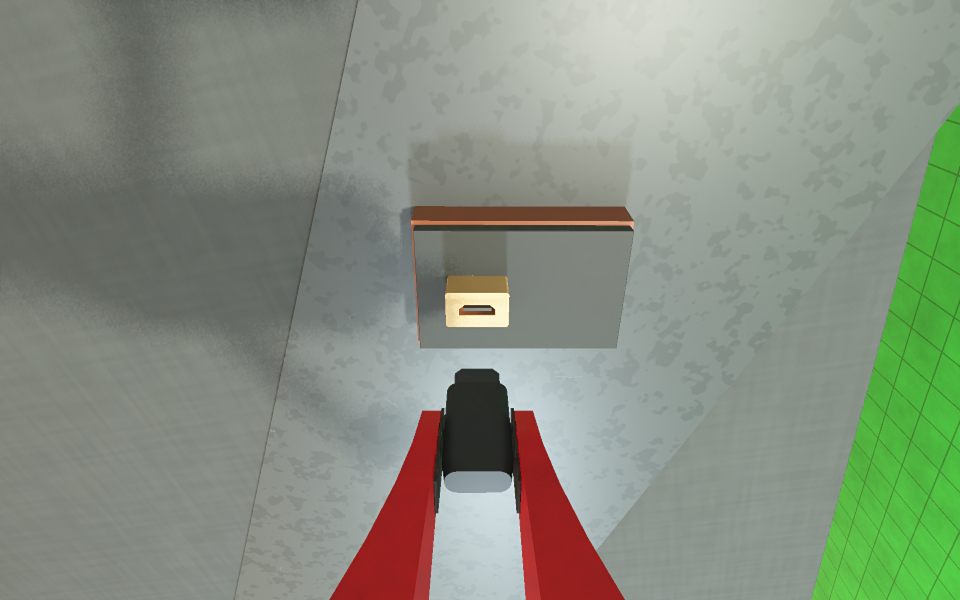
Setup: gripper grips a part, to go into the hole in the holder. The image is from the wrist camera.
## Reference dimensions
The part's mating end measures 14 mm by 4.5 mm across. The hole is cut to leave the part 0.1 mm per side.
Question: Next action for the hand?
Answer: It's lined up and straight, so guide it straight in.
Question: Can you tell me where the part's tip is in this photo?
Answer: (477,374)
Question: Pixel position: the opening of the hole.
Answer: (477,310)
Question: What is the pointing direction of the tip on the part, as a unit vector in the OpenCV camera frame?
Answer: [-0.01, -0.47, 0.88]
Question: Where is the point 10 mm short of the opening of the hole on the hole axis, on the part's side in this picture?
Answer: (477,323)
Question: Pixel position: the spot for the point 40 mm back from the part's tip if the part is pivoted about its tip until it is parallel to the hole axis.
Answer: (476,469)
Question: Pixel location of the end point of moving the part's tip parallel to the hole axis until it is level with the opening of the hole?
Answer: (477,310)
